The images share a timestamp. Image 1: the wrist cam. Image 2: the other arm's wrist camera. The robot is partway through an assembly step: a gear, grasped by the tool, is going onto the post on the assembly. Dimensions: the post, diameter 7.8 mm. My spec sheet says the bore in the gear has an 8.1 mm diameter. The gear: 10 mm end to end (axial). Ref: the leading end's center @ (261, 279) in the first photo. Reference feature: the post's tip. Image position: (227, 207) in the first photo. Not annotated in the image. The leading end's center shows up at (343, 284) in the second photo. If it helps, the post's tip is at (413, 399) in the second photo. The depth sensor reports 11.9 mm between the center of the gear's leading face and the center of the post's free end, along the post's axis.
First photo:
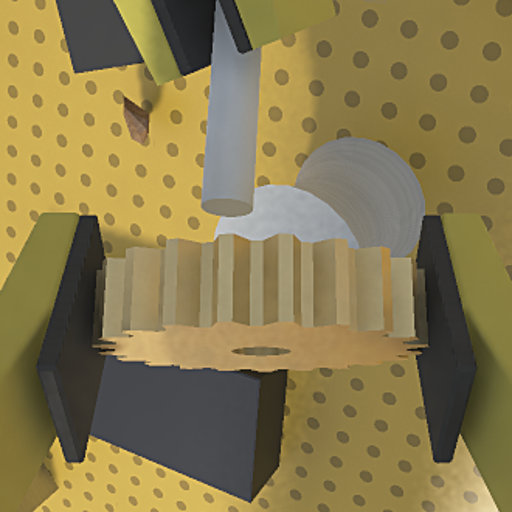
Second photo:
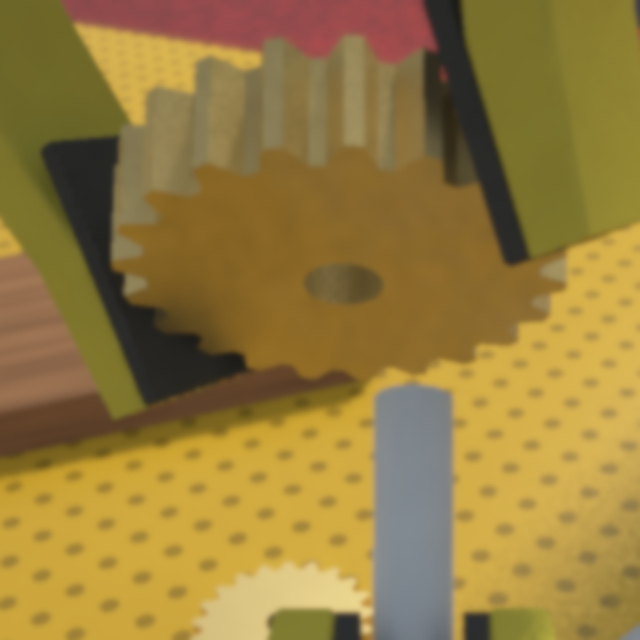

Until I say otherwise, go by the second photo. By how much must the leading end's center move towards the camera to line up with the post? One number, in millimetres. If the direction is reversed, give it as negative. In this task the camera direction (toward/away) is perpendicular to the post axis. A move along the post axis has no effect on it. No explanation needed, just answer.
0.6
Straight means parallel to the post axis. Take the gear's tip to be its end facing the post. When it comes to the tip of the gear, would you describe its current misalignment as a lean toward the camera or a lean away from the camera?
Toward
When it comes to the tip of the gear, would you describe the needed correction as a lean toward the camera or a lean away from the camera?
Away
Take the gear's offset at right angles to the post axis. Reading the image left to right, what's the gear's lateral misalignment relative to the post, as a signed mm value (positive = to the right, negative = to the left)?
-7.0 mm
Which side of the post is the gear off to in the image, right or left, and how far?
Left, 7.0 mm
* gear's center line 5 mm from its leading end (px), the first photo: (261, 315)
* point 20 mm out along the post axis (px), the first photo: (218, 341)
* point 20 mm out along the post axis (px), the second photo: (414, 207)
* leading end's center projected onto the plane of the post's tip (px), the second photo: (342, 400)
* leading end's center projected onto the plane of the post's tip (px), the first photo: (265, 199)
